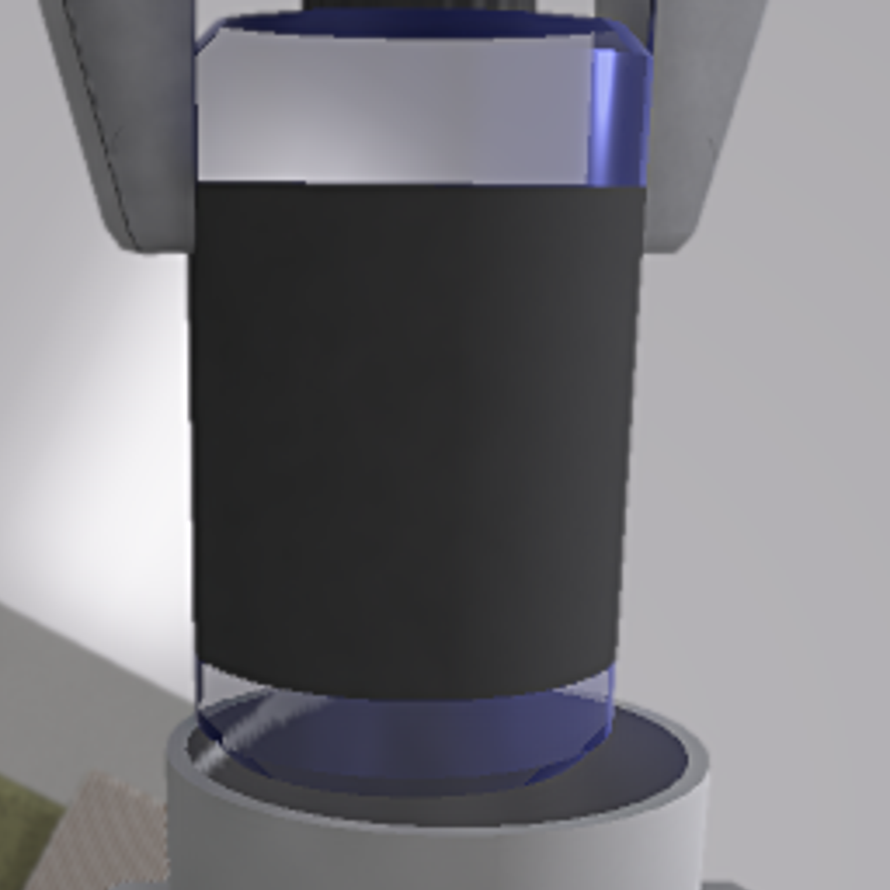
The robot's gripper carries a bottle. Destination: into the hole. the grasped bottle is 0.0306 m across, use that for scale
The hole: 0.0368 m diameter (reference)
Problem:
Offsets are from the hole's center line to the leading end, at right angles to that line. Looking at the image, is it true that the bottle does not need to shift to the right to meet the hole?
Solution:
No
